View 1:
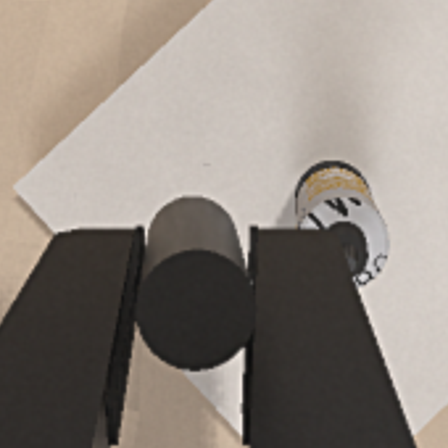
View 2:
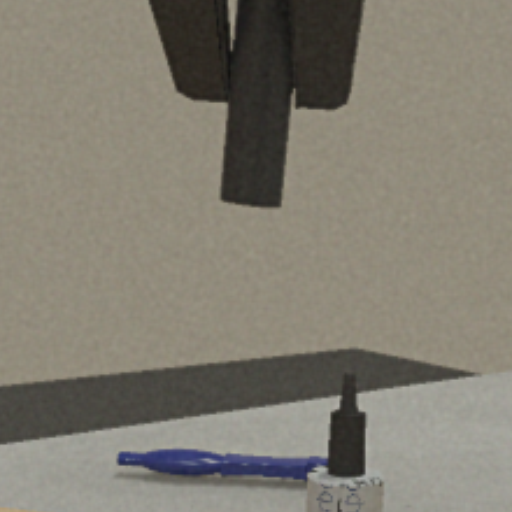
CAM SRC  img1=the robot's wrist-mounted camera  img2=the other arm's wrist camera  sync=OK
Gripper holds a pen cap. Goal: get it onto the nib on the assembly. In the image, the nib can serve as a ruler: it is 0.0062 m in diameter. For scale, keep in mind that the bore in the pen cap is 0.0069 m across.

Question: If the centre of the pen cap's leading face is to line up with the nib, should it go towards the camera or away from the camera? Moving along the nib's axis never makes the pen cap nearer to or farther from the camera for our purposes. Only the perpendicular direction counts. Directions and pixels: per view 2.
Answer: Towards
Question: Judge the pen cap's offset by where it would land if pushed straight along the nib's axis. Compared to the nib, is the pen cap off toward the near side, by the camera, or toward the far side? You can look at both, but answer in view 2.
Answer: Toward the far side, 8.9 mm.
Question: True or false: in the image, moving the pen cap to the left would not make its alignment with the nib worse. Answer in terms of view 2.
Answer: False
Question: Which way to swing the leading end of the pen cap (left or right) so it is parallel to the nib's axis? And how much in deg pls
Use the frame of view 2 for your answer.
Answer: 4 degrees right
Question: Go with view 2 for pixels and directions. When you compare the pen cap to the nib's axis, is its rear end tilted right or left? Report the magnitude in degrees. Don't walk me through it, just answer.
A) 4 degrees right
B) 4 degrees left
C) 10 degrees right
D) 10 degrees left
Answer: A
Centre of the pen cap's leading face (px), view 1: (192, 241)
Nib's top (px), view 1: (348, 264)
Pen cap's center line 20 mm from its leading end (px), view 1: (194, 272)
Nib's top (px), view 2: (349, 372)
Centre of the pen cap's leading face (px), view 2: (250, 204)
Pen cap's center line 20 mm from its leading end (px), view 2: (262, 73)
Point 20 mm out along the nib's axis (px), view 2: (355, 244)
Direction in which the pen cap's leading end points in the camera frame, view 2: [-0.14, 0.96, 0.24]
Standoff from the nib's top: 24.6 mm
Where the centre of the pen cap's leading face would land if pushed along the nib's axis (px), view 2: (247, 358)
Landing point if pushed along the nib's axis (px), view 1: (205, 212)
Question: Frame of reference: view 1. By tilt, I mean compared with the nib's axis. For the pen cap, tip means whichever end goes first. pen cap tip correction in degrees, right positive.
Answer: 4
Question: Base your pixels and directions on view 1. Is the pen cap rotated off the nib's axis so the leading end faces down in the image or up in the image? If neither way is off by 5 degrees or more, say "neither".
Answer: neither
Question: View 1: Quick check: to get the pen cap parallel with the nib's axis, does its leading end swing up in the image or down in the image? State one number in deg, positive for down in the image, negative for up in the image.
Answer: 0
